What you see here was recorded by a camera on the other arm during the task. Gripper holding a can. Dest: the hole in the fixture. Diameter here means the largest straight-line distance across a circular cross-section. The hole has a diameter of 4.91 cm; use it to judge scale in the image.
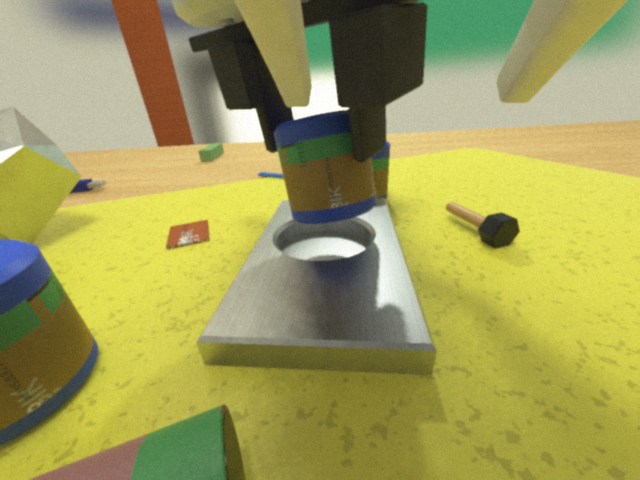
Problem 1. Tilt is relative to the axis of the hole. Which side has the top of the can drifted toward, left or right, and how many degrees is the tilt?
Left, 8°

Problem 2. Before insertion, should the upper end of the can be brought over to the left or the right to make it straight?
right

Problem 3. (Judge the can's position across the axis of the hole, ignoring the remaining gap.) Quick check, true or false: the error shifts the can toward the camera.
True

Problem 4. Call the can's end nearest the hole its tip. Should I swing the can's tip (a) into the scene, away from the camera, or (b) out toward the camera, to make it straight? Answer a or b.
a

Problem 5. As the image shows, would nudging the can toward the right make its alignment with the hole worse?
Yes

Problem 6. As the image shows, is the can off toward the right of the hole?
Yes

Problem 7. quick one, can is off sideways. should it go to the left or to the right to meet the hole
to the left
